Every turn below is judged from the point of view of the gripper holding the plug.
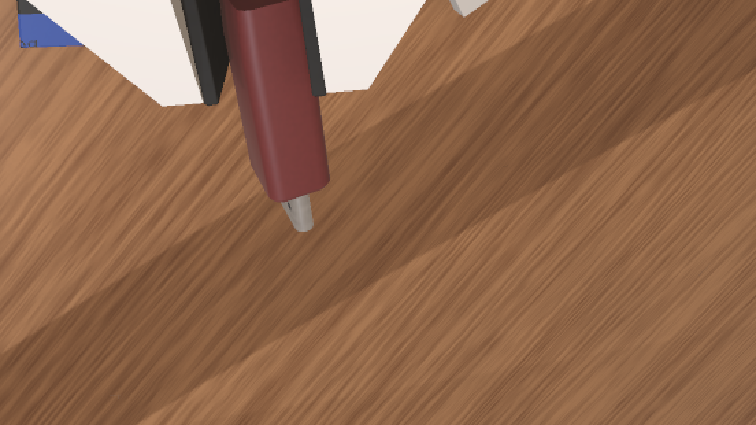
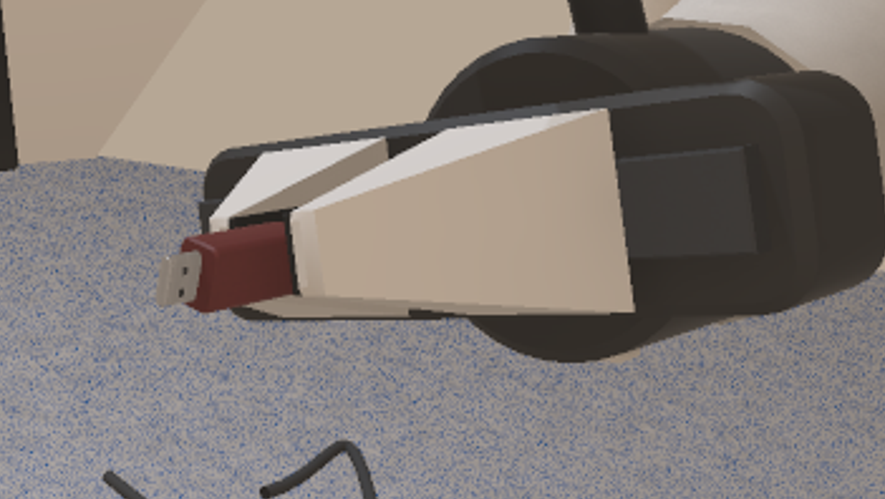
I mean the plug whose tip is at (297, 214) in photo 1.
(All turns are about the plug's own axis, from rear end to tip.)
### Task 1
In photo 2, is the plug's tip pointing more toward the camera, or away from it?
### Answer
toward
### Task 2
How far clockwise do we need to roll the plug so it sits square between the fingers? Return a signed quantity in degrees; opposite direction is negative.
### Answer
23
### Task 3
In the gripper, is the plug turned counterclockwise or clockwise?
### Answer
counterclockwise
